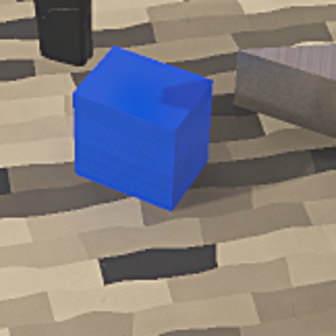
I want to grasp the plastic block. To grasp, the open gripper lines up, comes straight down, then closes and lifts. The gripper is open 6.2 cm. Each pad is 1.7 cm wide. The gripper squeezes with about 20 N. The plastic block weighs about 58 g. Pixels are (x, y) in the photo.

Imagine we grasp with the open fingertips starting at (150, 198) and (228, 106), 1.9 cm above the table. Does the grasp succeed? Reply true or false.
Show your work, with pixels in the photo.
Way in: clear.
The fingers overlap it by 2.5 cm from their tips.
Width at the pads: 3.2 cm
Once gripped, the pads press on it head-on.
Weight: about 58 g
Center of mass: (142, 128), 2.0 cm horizontally from the middle of where it's gripped
The pads can hold that.
Answer: true
